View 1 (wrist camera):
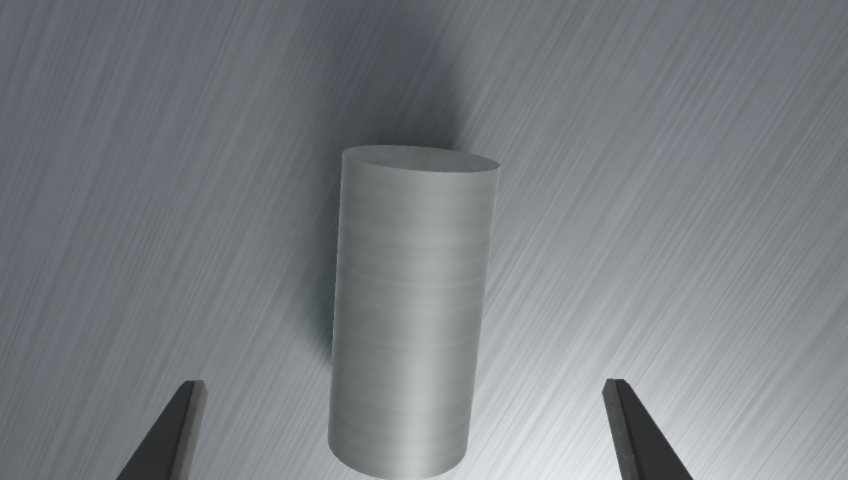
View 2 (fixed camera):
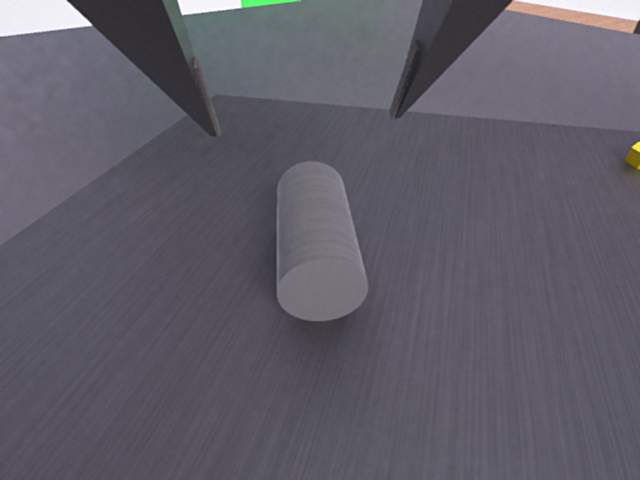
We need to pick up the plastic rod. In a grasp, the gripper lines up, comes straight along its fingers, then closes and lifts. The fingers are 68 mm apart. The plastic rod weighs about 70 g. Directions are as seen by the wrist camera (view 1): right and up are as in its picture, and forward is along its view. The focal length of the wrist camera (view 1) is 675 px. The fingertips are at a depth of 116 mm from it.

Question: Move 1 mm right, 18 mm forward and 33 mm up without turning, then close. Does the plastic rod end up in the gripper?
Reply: No

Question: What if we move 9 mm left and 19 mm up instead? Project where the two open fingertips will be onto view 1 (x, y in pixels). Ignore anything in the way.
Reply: (155, 274) and (553, 274)

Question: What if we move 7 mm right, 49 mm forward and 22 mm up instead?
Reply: (301, 251) and (580, 252)
